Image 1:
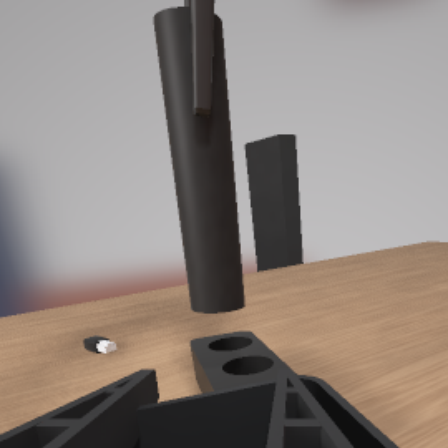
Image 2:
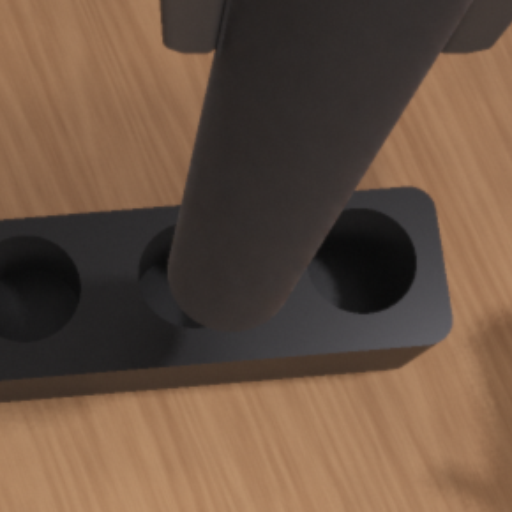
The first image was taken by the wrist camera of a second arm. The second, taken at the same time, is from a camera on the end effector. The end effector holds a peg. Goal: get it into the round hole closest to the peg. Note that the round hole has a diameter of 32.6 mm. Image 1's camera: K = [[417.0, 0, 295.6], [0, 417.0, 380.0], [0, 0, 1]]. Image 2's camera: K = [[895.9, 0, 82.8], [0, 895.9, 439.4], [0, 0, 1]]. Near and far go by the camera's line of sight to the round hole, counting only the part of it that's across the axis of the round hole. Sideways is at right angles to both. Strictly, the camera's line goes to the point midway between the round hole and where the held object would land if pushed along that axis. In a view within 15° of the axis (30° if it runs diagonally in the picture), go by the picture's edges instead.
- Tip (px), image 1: x=218, y=307
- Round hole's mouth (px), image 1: x=247, y=365
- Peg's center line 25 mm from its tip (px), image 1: x=213, y=262
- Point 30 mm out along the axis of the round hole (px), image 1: x=242, y=318
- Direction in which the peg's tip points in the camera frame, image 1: [0.03, 0.92, 0.38]
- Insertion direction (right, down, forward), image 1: [0.07, 0.92, 0.40]
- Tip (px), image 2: x=229, y=272
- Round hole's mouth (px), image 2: x=193, y=274
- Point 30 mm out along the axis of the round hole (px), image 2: x=207, y=235
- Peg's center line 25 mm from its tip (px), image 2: x=247, y=229
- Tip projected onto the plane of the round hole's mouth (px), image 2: x=208, y=318
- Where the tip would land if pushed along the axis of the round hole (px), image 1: x=227, y=370
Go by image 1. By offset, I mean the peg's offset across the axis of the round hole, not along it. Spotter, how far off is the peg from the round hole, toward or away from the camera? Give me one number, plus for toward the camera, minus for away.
+5.4 mm
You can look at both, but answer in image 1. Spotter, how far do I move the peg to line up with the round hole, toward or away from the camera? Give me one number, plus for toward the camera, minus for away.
-5.4 mm
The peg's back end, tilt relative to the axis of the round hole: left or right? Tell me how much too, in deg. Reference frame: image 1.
Right, 2°
